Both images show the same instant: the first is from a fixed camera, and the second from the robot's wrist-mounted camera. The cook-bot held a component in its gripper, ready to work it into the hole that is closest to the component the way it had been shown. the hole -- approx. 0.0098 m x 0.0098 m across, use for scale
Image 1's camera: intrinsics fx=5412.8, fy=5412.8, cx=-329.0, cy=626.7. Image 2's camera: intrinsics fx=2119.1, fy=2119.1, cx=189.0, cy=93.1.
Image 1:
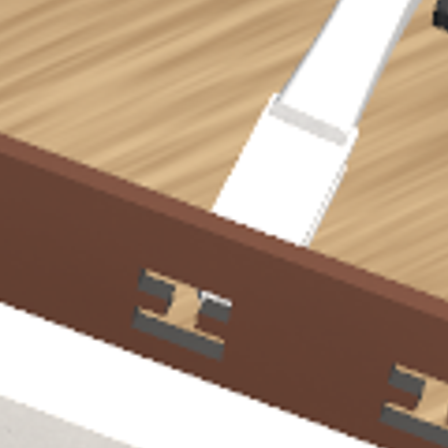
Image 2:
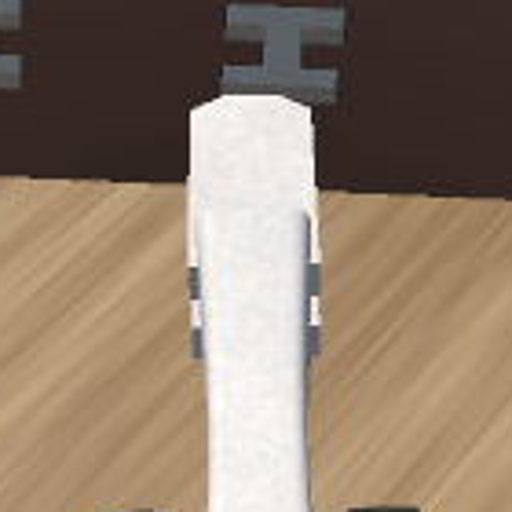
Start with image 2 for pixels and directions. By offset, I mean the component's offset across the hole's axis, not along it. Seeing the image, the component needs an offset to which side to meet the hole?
The right
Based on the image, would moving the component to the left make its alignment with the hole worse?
Yes
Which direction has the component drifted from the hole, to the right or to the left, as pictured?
It has drifted to the left.
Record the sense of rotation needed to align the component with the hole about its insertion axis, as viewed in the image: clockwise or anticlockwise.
clockwise
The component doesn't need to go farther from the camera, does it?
No, it doesn't.
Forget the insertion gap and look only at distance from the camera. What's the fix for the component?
Move it toward the camera.
